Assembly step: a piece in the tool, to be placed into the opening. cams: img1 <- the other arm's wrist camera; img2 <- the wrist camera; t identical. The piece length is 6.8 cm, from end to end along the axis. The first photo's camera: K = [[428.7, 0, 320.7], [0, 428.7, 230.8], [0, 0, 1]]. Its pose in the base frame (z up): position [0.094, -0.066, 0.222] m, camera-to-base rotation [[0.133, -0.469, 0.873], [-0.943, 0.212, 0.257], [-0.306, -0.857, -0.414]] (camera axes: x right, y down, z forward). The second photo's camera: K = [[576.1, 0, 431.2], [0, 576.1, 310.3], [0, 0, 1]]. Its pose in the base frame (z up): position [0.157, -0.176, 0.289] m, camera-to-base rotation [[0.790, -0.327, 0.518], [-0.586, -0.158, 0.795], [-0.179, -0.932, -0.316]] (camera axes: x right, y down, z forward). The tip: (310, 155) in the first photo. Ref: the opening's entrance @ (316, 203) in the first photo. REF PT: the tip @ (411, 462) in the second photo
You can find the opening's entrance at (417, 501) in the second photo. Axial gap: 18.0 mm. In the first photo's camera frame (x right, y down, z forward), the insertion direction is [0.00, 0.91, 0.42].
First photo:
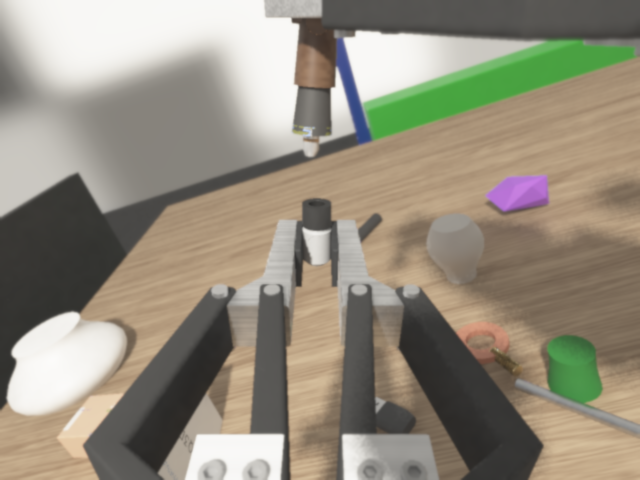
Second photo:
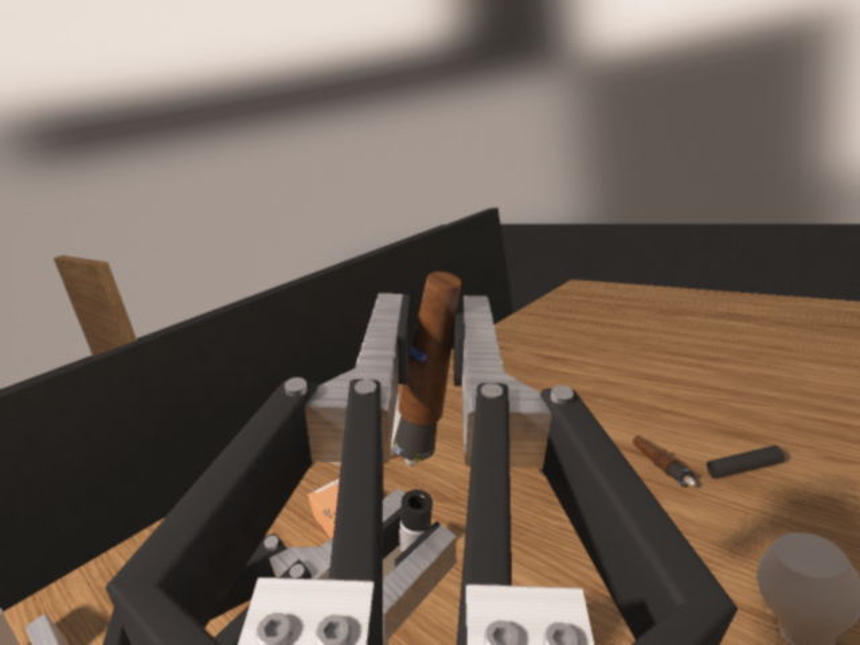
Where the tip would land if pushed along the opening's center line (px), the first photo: (310, 204)

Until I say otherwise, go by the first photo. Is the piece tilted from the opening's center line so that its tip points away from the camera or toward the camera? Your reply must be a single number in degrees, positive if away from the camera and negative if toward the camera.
-4

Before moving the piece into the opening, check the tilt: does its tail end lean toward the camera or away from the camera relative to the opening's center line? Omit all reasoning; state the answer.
Away
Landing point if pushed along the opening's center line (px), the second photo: (409, 500)

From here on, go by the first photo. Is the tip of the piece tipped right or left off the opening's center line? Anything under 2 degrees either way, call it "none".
Left
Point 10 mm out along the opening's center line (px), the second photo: (418, 480)
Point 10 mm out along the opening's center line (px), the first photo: (316, 176)

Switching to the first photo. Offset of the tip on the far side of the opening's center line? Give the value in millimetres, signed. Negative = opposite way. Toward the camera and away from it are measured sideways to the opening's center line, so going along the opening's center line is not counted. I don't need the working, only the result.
-1.6
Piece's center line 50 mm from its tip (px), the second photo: (434, 335)

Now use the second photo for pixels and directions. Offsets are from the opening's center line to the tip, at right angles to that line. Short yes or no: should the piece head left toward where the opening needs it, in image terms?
No

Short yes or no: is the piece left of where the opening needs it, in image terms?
Yes
